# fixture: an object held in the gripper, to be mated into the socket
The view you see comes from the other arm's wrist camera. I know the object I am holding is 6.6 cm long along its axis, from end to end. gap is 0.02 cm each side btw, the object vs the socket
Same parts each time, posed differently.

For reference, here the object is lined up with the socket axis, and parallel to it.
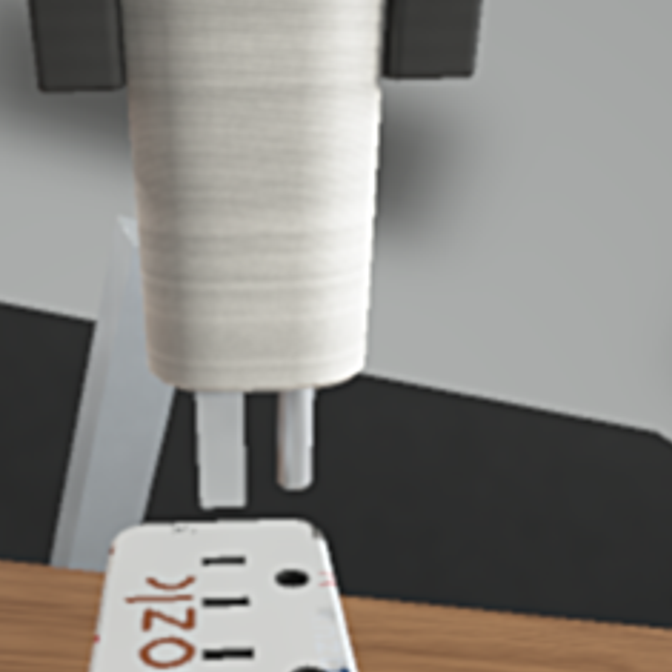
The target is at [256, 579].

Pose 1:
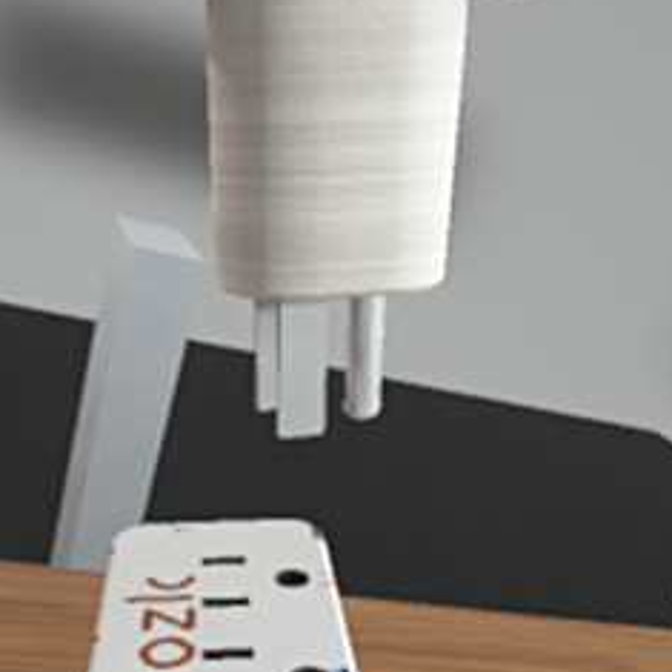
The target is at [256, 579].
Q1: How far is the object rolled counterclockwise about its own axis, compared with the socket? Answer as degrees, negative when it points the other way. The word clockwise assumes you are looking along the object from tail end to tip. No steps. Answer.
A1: +9.8
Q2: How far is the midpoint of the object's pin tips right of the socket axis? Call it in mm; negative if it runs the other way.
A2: +10
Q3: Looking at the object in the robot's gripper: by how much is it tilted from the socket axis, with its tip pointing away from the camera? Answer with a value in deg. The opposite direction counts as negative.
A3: -3.4
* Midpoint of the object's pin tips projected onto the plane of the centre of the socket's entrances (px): [316, 578]
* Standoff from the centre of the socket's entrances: 28 mm

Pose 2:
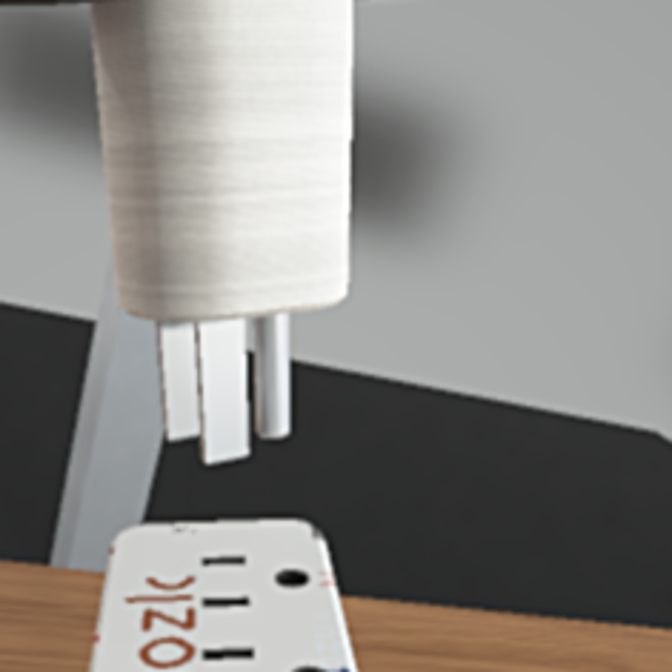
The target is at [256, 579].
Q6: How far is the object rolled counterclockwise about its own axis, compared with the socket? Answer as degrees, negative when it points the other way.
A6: +25.4
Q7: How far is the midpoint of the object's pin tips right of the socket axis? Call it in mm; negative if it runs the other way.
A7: -3
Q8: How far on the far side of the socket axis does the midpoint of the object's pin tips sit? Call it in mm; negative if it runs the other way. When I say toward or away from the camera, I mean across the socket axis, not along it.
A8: -4
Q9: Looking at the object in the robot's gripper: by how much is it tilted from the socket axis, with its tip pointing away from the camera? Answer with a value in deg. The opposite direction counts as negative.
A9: -6.0
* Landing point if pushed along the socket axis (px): [240, 592]
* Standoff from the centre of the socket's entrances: 26 mm

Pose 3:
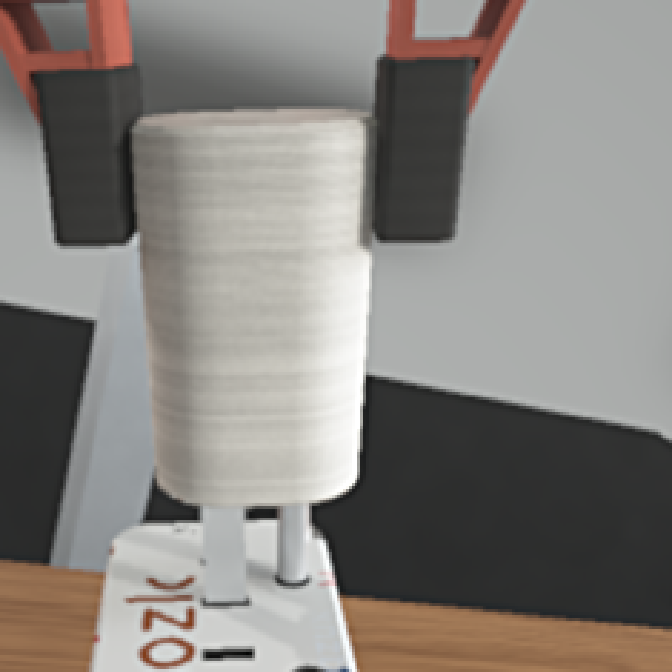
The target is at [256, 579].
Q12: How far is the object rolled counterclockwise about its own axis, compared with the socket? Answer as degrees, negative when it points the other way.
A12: 0.0
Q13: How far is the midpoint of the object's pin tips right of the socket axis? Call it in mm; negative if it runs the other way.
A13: 0
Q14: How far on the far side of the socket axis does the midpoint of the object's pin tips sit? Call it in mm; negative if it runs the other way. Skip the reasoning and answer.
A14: 0
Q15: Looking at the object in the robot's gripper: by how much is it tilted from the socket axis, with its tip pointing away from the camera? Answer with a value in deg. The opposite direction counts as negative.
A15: 0.0
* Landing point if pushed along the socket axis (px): [256, 579]
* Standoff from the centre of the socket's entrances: 0 mm

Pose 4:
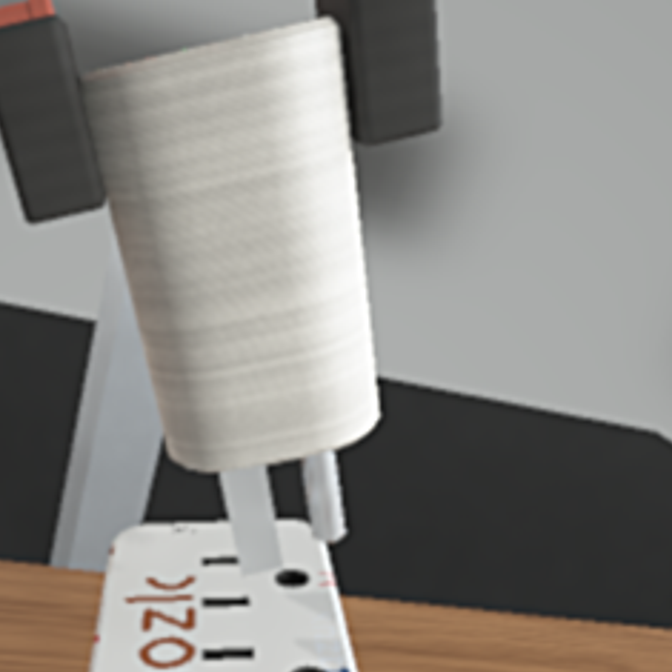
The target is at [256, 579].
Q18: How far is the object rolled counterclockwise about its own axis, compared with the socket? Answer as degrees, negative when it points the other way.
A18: +1.9
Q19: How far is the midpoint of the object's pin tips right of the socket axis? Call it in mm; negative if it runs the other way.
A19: +6
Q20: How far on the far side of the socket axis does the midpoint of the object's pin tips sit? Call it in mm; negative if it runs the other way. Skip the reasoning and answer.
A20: -3
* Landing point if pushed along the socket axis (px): [290, 590]
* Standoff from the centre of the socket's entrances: 9 mm

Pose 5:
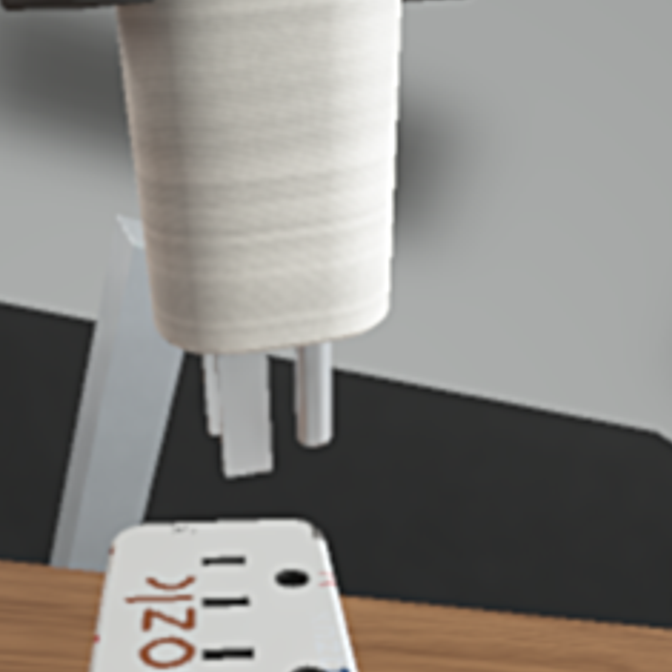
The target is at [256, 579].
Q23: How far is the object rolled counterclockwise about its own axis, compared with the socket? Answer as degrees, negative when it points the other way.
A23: +8.7
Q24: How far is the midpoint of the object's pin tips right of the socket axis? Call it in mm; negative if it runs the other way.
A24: +3
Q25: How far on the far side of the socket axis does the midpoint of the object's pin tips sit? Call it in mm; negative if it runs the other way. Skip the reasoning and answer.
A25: -3
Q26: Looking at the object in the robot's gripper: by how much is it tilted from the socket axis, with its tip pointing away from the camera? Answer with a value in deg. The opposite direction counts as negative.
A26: +4.8
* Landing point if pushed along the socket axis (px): [273, 590]
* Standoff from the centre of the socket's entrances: 25 mm

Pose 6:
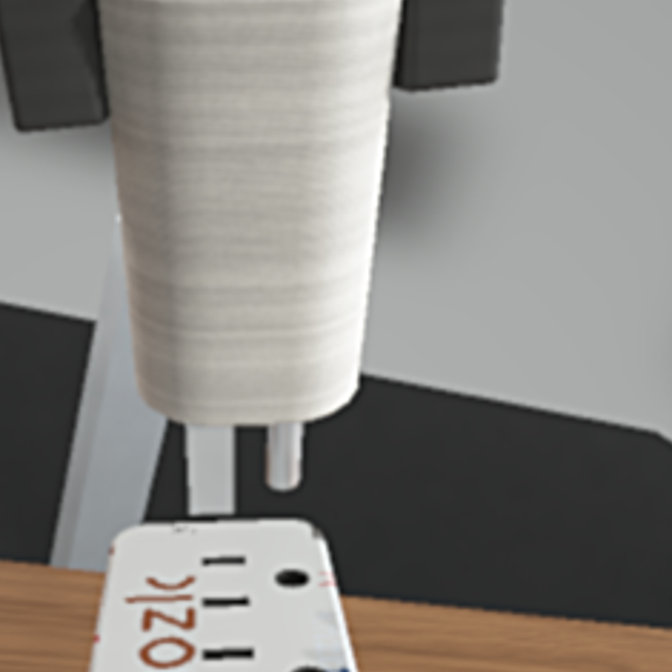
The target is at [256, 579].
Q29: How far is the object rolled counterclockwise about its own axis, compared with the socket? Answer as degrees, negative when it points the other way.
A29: +0.8
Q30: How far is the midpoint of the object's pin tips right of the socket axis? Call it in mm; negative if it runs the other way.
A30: -2
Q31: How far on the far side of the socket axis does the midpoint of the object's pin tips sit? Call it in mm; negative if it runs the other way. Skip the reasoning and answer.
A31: +1
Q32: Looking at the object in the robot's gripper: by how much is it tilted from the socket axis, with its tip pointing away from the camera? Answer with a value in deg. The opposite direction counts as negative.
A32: +13.9
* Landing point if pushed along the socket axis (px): [245, 576]
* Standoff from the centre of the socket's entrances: 17 mm

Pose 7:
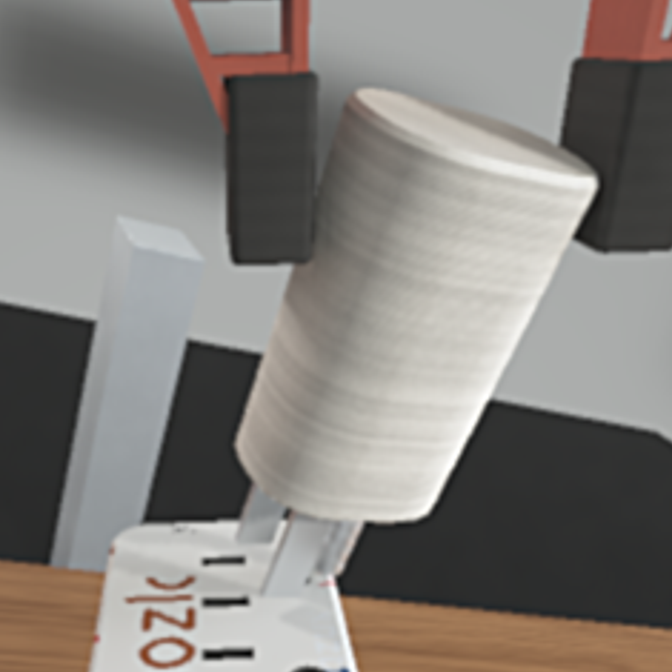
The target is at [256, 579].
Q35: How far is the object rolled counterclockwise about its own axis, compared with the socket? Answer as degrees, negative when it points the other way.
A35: +17.5
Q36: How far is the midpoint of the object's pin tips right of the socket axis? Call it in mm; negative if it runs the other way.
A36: +6
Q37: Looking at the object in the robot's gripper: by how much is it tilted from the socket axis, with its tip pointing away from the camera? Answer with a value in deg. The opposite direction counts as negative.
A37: +7.6
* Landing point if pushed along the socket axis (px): [293, 579]
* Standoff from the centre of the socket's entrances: 2 mm
